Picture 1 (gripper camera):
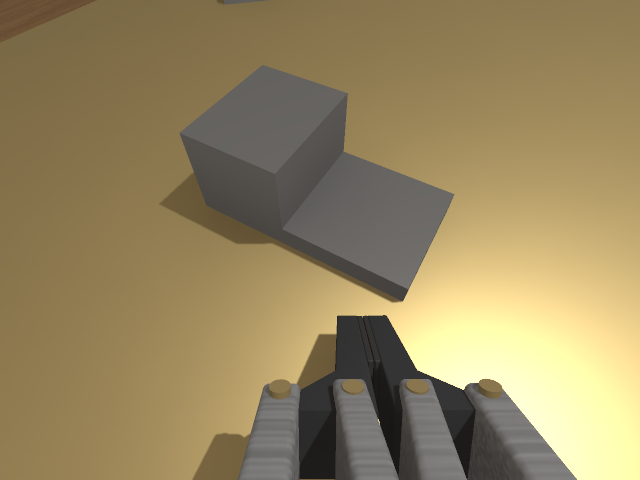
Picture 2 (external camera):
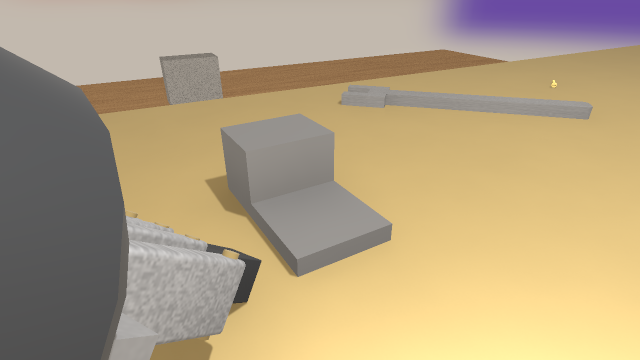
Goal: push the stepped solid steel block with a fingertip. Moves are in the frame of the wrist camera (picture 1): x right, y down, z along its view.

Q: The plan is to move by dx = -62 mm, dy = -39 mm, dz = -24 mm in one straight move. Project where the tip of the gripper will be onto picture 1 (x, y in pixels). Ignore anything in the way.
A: [127, 210]

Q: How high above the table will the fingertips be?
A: 49 mm

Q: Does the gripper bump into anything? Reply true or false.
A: false

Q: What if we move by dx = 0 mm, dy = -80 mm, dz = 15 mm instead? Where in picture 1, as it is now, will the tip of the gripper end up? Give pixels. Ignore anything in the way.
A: [356, 104]
